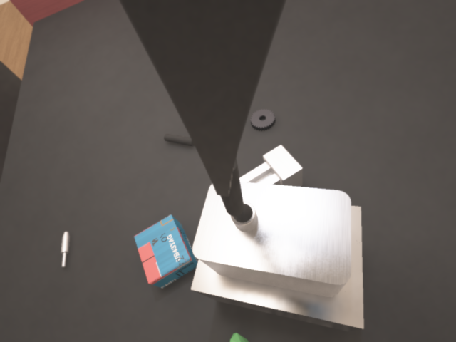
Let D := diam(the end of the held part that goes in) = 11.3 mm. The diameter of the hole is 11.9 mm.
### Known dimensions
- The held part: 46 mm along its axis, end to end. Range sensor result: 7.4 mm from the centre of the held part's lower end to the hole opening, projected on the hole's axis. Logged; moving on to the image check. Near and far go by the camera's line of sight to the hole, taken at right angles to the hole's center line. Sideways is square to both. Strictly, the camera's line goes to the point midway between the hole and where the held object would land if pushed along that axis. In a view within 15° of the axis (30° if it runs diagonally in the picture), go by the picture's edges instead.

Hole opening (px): x=242, y=212
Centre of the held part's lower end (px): x=234, y=207
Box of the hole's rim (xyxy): [232, 203, 252, 222]
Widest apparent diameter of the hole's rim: 20 px
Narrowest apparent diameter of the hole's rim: 19 px
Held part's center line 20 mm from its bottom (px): x=230, y=191
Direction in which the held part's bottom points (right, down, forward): [0.13, 0.52, 0.84]
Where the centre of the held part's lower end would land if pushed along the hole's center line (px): x=237, y=212

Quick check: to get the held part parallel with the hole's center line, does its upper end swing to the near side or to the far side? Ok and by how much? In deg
Far side, 3°

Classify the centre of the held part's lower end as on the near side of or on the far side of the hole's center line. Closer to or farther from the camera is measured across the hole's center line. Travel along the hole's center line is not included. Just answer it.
Far side

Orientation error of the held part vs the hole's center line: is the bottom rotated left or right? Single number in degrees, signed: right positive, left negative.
-5

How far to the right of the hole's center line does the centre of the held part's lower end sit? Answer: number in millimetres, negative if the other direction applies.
-2.6

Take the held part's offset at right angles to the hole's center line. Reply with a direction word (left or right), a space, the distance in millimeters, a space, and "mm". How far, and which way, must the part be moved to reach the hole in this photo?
right 2.6 mm
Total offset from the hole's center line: 3.1 mm
